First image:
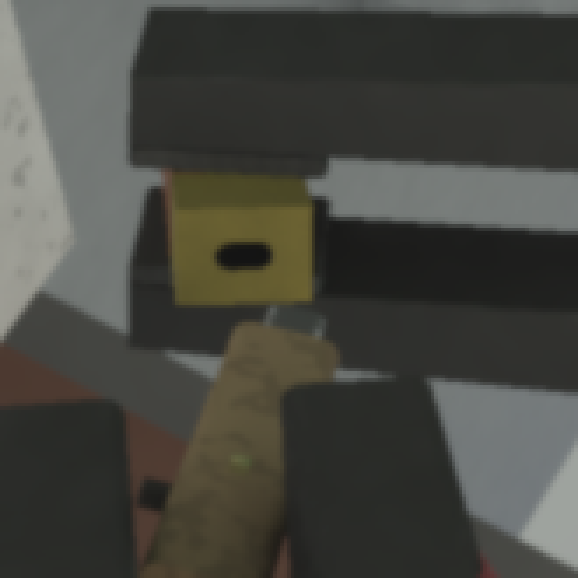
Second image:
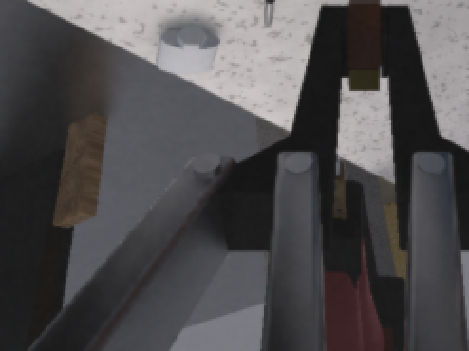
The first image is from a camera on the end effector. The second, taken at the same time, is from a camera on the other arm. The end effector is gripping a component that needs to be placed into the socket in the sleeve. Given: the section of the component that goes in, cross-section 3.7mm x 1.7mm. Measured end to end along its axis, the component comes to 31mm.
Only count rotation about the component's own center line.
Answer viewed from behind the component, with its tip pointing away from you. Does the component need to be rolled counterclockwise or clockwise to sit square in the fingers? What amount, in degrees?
12° counterclockwise
